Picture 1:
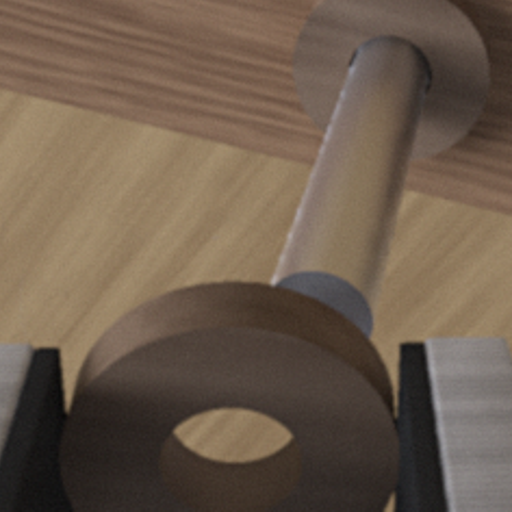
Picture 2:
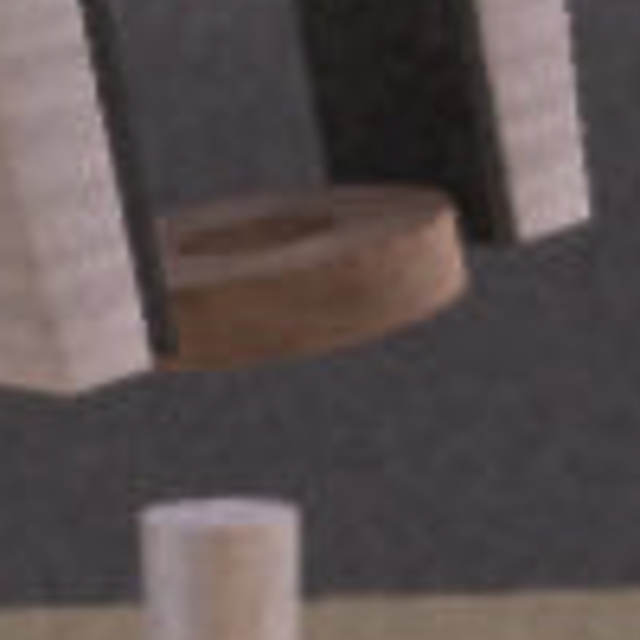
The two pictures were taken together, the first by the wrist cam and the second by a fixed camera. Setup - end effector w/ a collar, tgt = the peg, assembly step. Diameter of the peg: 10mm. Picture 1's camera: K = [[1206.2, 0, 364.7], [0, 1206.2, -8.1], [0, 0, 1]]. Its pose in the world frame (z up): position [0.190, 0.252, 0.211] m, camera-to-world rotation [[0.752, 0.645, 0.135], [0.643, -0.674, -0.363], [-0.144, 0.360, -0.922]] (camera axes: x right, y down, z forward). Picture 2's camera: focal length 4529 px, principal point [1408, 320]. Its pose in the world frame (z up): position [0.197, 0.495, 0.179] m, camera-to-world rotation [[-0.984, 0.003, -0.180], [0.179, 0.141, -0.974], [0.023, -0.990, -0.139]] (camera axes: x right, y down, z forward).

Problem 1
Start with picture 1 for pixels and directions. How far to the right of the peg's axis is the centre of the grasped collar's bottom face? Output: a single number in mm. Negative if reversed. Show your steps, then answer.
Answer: Leading end at [235, 410], peg at [317, 318]
Gap along the axis ≈ 12.8 mm
Pushed straight on, it lands at [269, 314]
Its miss has a component of 47.1 px left
Scale that way ≈ 11.19 px/mm
Offset = 47.1 / 11.19 = 4.2 mm
Answer: -4.2
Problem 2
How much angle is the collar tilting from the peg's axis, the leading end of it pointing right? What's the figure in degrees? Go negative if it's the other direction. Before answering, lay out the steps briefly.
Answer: Leading end at [235, 410]
10 mm back along its center line: [227, 509]
If it were straight, that would be at [201, 504]
The difference has a component of 26.2 px right
At about 13.84 px/mm, that's 26.2 / 13.84 = 1.9 mm
Its rear end leans asin(1.9 / 10) = 11° that way, so its leading end points left
Answer: -11
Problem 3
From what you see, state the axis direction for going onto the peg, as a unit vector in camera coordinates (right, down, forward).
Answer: [0.14, -0.36, 0.92]
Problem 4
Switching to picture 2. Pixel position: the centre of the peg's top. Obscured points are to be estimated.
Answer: [219, 513]
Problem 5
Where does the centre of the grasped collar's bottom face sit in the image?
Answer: [272, 316]
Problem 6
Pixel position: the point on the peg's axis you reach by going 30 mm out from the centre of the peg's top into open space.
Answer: [213, 61]
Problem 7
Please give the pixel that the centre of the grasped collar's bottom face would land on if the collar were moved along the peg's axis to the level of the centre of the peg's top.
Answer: [274, 505]
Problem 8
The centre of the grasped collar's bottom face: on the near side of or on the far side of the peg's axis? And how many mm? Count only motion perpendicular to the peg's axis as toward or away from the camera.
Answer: far side, 2.6 mm
